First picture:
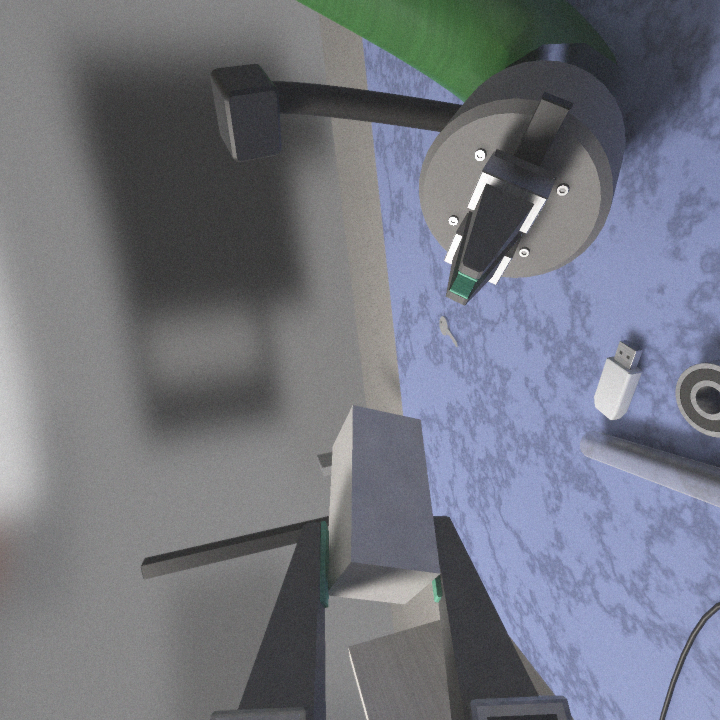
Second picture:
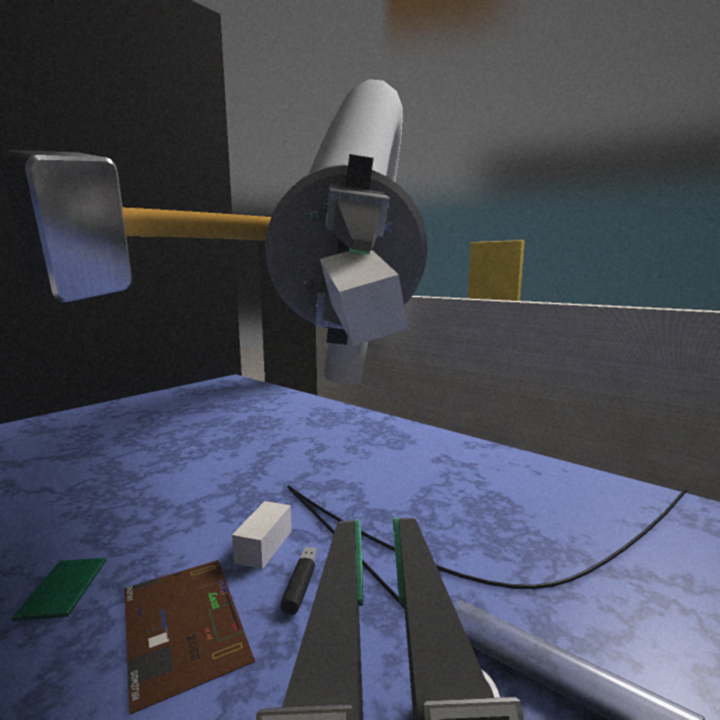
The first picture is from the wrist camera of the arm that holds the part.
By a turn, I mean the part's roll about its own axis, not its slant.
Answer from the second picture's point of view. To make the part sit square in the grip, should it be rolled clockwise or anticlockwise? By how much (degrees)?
clockwise, 21°

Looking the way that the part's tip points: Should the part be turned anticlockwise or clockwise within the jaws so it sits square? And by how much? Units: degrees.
anticlockwise, 21°
